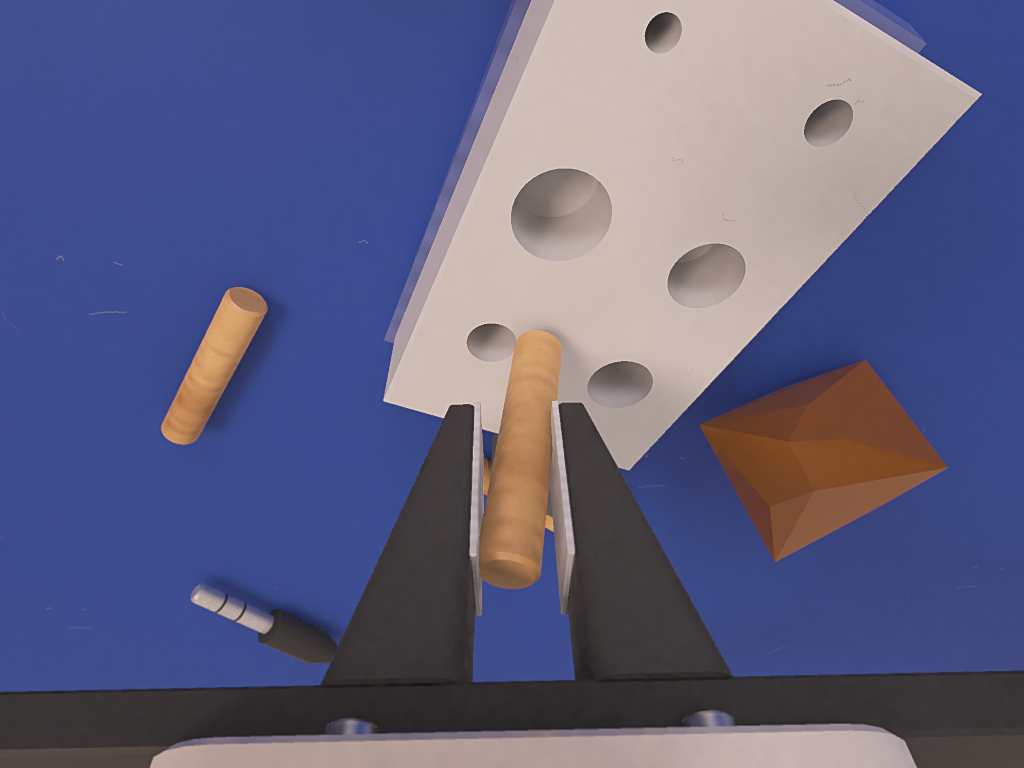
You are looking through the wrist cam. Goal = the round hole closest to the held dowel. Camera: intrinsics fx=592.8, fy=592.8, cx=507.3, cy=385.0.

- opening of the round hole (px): (491, 343)
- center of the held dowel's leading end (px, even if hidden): (538, 346)
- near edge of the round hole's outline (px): (490, 323)
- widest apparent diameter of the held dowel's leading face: 40 px
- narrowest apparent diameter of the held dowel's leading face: 31 px
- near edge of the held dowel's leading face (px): (538, 331)
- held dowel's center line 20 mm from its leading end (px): (527, 423)
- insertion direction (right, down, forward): [-0.02, -0.69, 0.72]
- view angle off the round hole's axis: 40 deg
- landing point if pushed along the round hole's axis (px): (538, 340)
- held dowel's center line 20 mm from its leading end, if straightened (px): (545, 424)
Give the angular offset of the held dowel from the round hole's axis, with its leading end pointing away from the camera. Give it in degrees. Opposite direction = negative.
1
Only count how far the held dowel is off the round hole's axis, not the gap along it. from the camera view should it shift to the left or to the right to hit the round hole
to the left
